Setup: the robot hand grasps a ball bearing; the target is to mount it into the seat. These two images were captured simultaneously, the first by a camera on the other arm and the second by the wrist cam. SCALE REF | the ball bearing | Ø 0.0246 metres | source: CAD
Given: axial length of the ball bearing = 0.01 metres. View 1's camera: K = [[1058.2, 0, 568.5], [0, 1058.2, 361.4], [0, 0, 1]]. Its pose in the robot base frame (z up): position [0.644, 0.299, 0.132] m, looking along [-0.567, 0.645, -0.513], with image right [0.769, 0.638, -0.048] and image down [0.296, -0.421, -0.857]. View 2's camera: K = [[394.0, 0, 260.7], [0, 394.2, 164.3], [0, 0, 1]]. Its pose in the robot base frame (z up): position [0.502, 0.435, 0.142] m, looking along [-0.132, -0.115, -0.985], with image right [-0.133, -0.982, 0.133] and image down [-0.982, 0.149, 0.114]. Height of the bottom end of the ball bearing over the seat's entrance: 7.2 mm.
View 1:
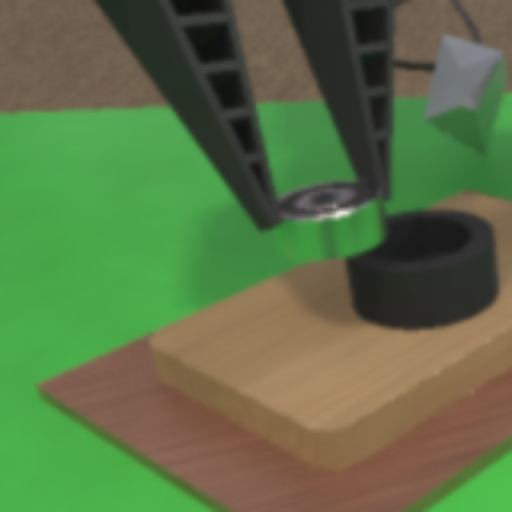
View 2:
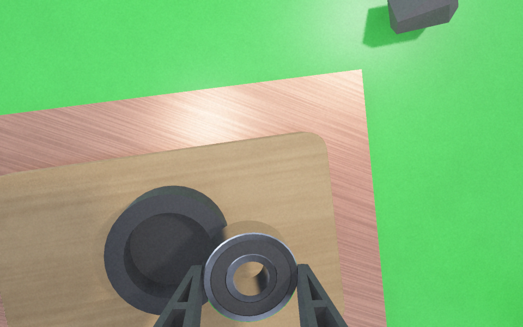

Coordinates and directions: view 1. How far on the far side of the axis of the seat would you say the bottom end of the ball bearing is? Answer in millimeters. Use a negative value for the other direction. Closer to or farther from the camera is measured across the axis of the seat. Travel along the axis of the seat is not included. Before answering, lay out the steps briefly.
View 1: leading end at [334, 239], seat at [419, 238]
View 2: leading end at [247, 262], seat at [169, 256]
Let g be the gap along the axis, d the offset away from view 1's camera, and s the offset to the right in view 1
s ≈ -19.1 mm
In view 1 it looks 2.0 mm out along the axis: 0.92 g + 0.4 d + 0.02 s = 2.0
In view 2 it looks -3.1 mm out along the axis: 0.34 g + 0.91 d - 0.22 s = -3.1
Solving: g = 7.3 mm, d = -10.7 mm
=> -10.7

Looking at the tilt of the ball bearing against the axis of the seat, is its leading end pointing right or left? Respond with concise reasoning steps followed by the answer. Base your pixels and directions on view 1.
Leading end at [334, 239]
10 mm back along its center line: [324, 196]
If it were straight, that would be at [327, 197]
The difference has a component of 2.2 px left
At about 4.66 px/mm, that's 2.2 / 4.66 = 0.5 mm
Its tail end leans asin(0.5 / 10) = 3° that way, so its leading end points right
=> right

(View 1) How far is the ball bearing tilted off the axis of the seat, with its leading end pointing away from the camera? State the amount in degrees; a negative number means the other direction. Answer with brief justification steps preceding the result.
Leading end at [334, 239]
10 mm back along its center line: [324, 196]
If it were straight, that would be at [327, 197]
The difference has a component of 1.0 px away from the camera
At about 1.65 px/mm, that's 1.0 / 1.65 = 0.6 mm
Its tail end leans asin(0.6 / 10) = 3° that way, so its leading end points toward the camera
=> -3

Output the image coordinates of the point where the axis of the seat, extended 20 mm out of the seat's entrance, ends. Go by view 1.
[408, 158]

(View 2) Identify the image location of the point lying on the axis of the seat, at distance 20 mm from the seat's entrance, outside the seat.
[161, 284]

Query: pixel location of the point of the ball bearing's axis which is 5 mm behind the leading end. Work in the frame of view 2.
[249, 270]

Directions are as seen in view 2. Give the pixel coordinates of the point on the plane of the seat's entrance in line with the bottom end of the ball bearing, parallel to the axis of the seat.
[244, 253]

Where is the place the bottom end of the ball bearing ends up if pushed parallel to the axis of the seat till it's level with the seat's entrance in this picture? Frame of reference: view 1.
[339, 268]
